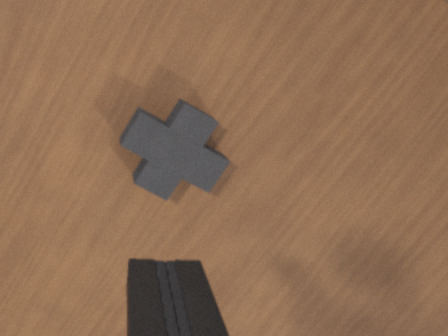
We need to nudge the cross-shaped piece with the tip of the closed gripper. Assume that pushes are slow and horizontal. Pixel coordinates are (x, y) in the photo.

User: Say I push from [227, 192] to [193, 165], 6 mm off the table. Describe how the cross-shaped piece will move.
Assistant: It slides along with almost no turn.
